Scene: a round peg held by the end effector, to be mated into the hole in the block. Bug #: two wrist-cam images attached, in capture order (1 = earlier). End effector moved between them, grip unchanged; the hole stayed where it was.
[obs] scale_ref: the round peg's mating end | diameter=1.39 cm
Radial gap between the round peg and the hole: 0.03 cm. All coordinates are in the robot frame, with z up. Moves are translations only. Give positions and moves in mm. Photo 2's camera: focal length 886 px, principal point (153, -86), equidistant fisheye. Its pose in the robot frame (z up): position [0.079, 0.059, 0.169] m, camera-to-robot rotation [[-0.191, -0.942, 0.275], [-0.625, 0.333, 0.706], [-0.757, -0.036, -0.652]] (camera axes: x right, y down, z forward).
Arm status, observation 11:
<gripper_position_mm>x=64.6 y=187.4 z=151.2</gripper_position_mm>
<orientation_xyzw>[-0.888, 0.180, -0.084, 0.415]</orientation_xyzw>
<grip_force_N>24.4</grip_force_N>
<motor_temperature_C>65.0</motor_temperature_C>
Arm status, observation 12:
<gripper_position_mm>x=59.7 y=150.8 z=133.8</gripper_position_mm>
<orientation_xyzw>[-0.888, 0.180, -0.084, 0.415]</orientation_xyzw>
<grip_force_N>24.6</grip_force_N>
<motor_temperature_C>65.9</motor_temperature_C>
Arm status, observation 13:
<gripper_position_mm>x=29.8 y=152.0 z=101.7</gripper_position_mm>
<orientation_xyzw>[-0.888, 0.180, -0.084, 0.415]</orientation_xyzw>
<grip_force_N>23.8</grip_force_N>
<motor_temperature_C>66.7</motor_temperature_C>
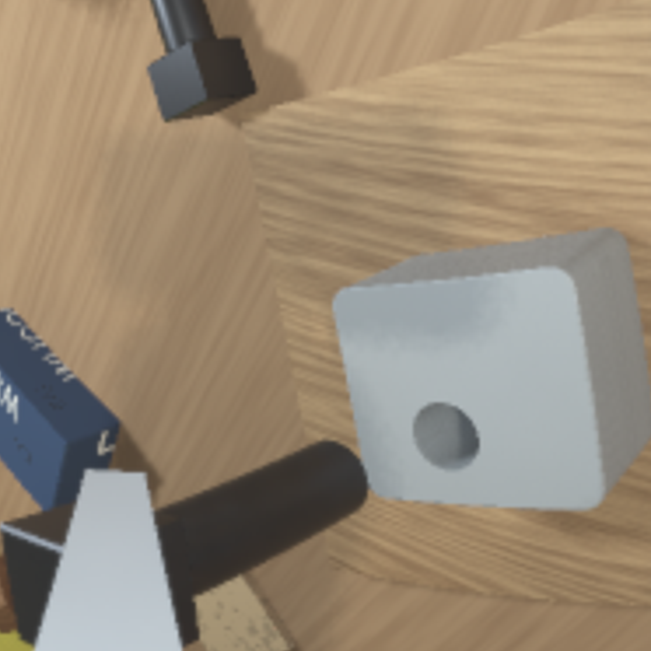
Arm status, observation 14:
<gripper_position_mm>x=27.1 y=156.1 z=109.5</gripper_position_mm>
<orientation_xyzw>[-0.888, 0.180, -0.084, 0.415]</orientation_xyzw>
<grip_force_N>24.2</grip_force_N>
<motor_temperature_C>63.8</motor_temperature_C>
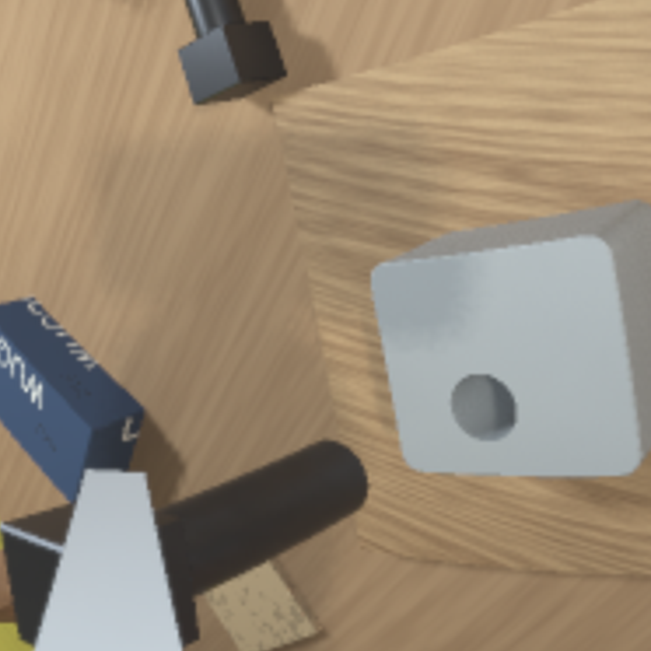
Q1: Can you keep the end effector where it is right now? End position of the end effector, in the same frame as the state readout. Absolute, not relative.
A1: x=27.1 y=156.1 z=109.5
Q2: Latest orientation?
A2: [-0.888, 0.180, -0.084, 0.415]
